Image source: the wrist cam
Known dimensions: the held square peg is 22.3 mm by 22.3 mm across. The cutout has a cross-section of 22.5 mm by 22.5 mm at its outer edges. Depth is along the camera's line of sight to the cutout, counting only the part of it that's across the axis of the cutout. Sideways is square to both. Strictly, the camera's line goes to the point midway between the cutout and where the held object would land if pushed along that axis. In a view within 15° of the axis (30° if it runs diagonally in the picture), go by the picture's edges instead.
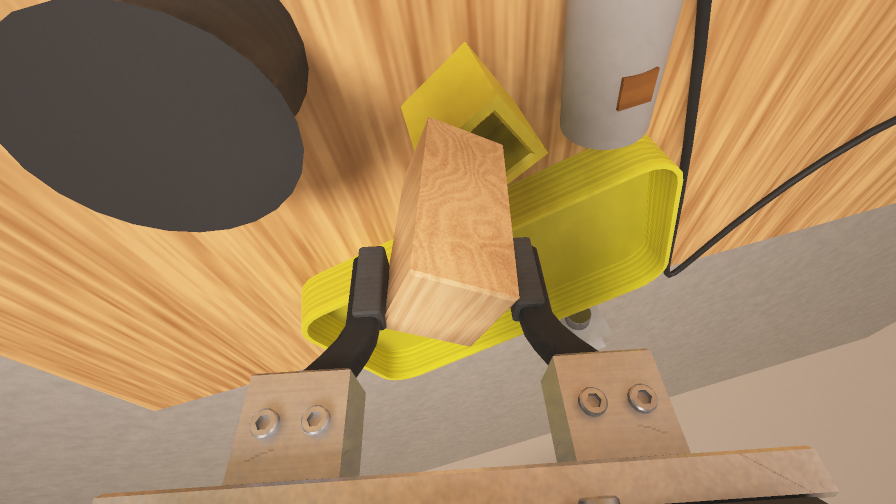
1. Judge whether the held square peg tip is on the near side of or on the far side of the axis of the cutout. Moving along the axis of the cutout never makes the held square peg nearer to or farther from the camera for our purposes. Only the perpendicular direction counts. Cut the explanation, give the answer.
Near side

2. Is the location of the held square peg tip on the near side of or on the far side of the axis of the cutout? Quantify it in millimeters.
Near side, 10.2 mm

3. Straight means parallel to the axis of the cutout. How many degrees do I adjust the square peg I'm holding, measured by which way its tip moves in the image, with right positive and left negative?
-14°

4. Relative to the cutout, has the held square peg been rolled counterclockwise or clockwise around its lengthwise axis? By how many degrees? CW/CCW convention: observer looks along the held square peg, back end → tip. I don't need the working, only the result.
Counterclockwise, 27°

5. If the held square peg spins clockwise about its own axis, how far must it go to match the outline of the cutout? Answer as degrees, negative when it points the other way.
27

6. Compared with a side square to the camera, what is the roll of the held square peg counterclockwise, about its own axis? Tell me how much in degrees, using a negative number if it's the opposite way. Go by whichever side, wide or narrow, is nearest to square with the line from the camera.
-20

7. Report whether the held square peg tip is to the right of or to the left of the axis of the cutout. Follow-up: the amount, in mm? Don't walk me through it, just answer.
Left, 9.9 mm

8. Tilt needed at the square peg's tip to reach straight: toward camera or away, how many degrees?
Toward, 8°

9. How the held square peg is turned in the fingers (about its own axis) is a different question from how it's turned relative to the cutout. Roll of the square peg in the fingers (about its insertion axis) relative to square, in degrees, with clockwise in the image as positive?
24°

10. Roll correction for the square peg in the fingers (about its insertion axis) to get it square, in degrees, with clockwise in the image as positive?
-24°
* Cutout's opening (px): (485, 158)
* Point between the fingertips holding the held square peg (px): (445, 252)
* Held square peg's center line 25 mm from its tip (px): (448, 220)
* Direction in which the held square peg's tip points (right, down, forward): [0.03, -0.75, 0.66]
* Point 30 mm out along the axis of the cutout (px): (518, 226)
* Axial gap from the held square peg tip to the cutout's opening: 5.5 mm
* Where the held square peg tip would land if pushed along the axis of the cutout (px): (446, 149)
